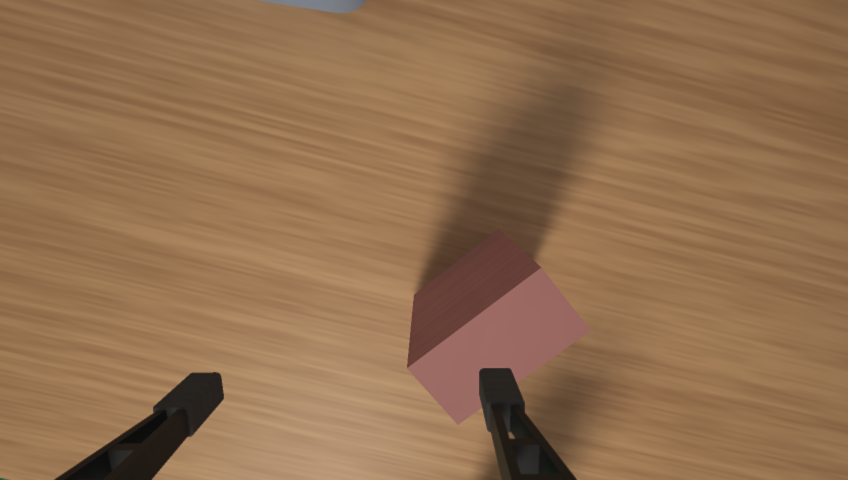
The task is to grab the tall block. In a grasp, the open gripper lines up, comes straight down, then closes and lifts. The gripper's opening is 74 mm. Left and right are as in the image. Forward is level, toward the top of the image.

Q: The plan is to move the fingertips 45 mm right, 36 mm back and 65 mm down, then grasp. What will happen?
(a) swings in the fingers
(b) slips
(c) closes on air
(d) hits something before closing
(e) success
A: b

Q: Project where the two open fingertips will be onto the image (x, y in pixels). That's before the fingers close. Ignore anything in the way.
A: (396, 376) and (553, 374)
